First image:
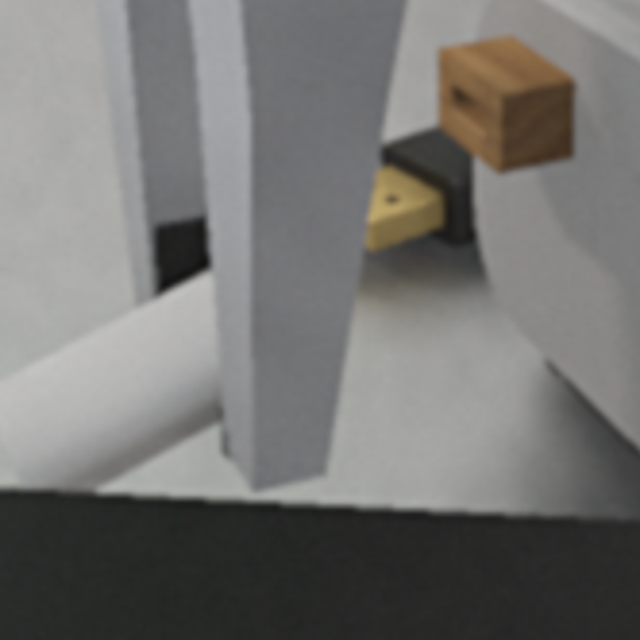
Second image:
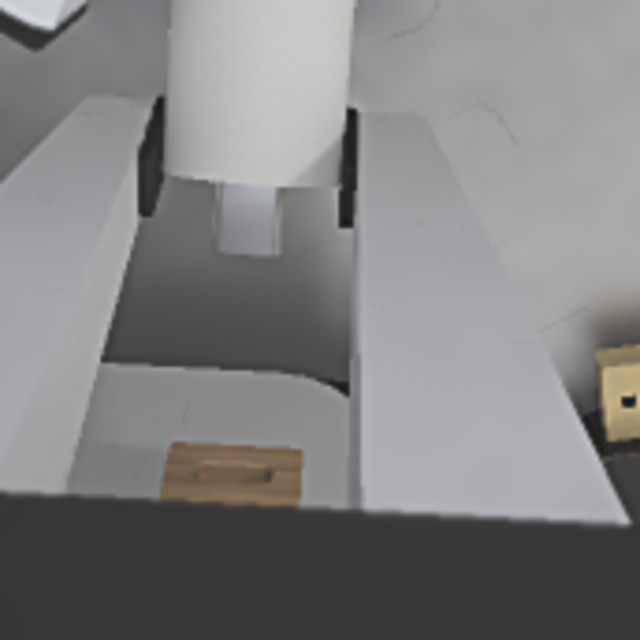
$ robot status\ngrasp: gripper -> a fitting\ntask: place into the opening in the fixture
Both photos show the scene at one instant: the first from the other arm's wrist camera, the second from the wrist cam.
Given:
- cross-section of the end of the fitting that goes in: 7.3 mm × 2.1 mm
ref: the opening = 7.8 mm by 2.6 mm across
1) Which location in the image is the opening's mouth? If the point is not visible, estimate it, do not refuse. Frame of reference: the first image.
(468, 109)
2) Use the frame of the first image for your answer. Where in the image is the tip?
(317, 287)
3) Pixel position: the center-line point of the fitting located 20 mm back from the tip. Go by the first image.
(129, 390)
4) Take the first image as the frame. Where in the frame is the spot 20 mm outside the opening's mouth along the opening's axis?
(273, 147)
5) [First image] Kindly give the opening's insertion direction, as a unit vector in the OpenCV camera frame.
[0.91, -0.16, 0.39]
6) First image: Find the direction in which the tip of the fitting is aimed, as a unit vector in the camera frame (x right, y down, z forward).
[0.87, -0.44, 0.23]
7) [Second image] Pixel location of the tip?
(245, 253)
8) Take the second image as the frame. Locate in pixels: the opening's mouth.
(233, 472)
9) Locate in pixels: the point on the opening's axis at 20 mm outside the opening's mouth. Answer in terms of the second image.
(237, 300)
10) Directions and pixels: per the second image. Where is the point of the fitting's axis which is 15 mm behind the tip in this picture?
(256, 109)
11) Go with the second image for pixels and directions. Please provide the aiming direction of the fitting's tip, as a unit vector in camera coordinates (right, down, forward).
[-0.08, 0.99, 0.15]
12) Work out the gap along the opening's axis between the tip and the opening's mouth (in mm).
16.3 mm
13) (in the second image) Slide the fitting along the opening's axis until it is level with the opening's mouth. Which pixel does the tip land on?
(242, 381)
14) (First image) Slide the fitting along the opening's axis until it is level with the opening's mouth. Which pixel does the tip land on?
(469, 253)
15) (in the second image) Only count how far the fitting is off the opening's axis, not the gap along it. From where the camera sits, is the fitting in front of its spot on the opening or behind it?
behind
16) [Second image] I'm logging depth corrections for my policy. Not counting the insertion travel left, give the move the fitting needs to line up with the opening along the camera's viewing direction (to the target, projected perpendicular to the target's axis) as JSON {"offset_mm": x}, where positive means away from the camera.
{"offset_mm": -15.2}
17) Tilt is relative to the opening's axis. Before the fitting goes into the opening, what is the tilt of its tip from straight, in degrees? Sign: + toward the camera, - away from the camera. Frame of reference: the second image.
+18°
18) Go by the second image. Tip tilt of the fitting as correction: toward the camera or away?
As correction, the tip should be tilted 18° away from the camera.
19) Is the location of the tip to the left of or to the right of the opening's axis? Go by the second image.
right
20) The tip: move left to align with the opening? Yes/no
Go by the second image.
yes
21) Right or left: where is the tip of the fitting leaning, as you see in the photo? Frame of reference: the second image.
left
